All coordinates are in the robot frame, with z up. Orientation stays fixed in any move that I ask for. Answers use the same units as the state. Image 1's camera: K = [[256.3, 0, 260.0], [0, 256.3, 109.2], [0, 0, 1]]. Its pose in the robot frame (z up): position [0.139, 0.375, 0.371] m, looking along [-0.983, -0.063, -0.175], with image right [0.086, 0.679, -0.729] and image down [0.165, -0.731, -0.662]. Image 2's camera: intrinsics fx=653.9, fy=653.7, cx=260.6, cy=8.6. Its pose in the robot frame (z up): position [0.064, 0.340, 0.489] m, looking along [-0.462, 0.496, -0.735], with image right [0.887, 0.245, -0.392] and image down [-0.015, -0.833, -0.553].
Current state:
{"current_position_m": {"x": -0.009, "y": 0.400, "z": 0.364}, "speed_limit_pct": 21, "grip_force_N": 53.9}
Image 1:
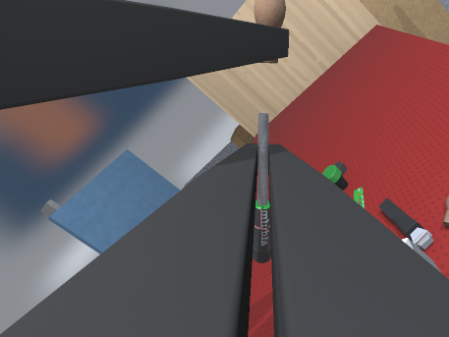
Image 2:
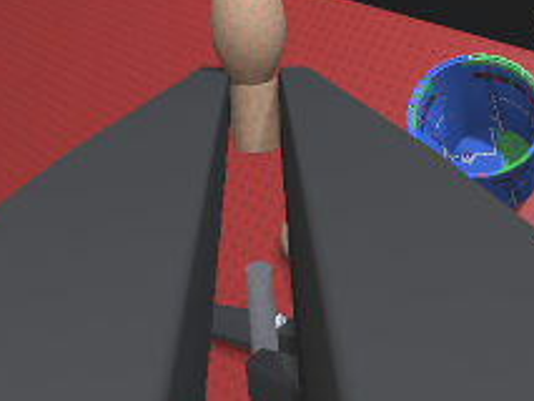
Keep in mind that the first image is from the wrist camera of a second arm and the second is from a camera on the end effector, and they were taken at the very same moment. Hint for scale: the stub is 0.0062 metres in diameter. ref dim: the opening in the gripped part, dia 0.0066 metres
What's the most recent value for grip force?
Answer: 53.9 N
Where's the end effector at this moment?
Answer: {"x": -0.009, "y": 0.400, "z": 0.364}
